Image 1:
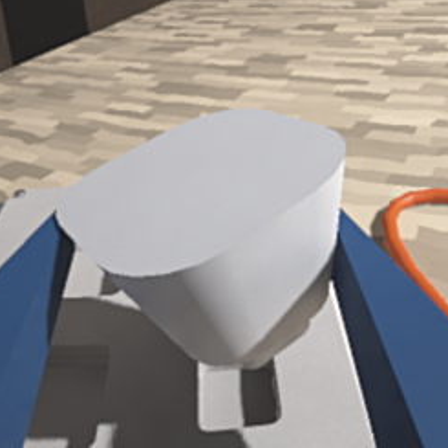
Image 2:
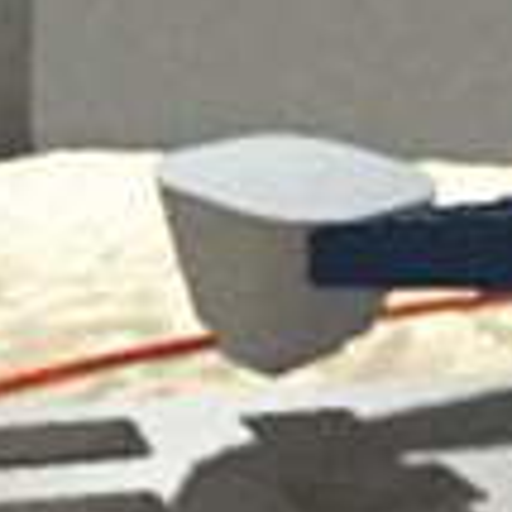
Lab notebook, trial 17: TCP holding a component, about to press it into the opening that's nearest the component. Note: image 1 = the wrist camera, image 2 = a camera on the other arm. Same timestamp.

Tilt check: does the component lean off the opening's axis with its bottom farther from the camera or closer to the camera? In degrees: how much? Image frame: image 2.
Farther, 10.7°
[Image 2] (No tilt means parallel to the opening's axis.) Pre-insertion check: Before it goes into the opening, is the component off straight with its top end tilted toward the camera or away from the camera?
Its top end is tilted 10.7° toward the camera.
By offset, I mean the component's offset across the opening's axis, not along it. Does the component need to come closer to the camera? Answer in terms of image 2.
Yes.
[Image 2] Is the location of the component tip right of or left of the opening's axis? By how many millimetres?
Left, 4.5 mm
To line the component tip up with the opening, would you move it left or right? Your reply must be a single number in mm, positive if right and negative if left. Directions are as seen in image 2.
4.5
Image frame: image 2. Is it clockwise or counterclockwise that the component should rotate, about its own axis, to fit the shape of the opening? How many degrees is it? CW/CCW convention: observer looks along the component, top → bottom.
Clockwise, 31.1°
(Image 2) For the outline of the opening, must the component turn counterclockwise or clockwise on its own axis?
Clockwise
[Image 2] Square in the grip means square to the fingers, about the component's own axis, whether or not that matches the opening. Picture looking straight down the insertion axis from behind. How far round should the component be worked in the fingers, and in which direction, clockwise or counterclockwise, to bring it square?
31.1° clockwise
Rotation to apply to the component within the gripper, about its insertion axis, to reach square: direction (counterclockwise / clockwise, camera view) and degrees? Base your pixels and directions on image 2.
clockwise, 31.1°
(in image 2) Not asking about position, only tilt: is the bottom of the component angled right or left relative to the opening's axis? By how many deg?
Left, 3.6°
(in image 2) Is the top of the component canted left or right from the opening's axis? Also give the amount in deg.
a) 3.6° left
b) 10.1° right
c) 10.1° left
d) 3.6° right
d
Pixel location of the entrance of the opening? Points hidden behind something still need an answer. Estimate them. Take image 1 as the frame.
(235, 384)
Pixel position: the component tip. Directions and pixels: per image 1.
(250, 326)
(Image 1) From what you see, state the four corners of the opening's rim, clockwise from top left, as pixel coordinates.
(197, 351), (268, 344), (278, 421), (197, 429)
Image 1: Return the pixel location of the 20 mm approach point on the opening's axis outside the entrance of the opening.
(225, 312)
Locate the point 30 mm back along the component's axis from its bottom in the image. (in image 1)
(202, 204)
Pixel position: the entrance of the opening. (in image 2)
(305, 422)
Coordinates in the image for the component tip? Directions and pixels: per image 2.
(282, 352)
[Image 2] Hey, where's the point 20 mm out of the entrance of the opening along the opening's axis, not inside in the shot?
(307, 320)
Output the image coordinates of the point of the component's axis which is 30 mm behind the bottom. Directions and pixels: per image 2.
(294, 203)
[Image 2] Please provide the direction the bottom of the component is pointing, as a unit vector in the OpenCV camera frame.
[-0.10, 0.91, 0.40]
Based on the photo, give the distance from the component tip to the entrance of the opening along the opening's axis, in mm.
13.0 mm
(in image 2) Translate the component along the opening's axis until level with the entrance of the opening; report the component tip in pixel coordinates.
(282, 417)
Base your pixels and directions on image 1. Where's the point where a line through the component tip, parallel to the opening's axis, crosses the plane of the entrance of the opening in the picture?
(255, 371)
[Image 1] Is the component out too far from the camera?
Yes
